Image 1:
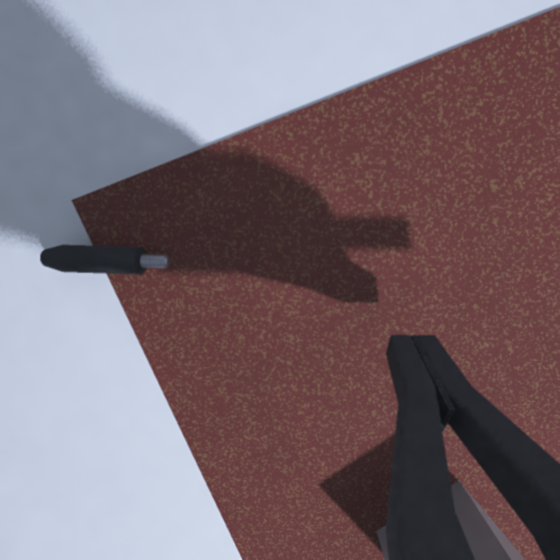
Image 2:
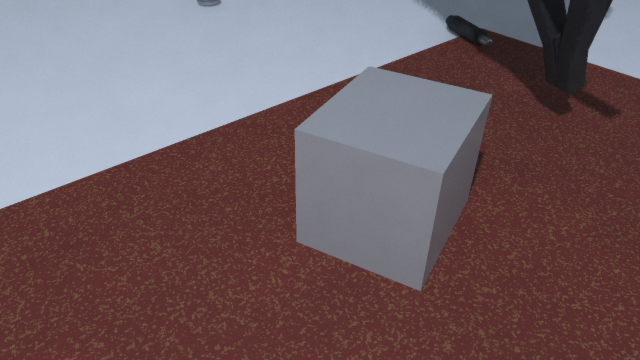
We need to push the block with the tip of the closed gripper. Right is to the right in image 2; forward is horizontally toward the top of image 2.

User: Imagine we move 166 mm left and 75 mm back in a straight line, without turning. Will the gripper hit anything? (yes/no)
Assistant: yes
